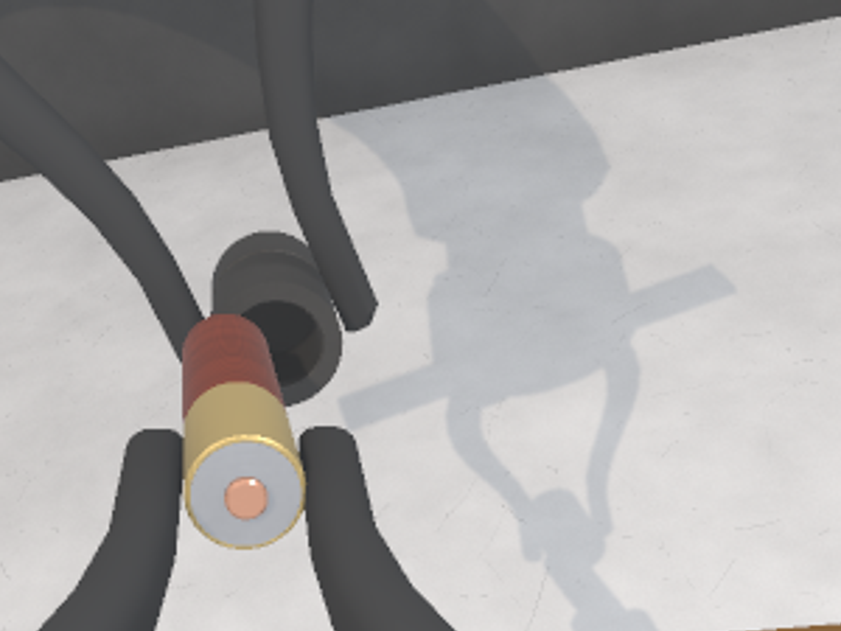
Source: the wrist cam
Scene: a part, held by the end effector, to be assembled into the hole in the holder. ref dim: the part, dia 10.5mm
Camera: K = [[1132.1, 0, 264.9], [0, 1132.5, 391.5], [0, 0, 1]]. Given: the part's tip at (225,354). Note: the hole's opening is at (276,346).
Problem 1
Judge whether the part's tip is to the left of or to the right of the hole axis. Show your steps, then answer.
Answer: Tip at (225,354), hole at (276,346)
Gap along the axis ≈ 2.0 mm
Pushed straight in, it lands at (225,349)
Its miss has a component of 51.1 px left
Scale that way ≈ 8.11 px/mm
Offset = 51.1 / 8.11 = 6.3 mm
Answer: Left

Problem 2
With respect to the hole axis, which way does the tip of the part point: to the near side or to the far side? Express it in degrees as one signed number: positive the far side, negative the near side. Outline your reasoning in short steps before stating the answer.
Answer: If it were straight, the part would be seen about 20° from end-on
It's seen about 16° from end-on
Its rear end leans 20 - 16 = 4° to the near side, so its tip points to the far side
Answer: +4

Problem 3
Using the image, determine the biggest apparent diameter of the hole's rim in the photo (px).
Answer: 91 px

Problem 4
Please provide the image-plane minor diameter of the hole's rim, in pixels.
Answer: 85 px

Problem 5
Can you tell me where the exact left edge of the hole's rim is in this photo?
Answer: (230,349)

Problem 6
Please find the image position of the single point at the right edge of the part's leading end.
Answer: (266,351)

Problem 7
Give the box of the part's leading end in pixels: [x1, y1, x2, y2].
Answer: [183, 314, 266, 394]

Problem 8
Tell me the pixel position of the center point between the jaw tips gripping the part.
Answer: (241,448)

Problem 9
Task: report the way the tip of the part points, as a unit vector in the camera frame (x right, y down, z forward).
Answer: [-0.07, -0.30, 0.95]

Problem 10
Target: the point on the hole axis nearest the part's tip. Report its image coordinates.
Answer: (277,351)
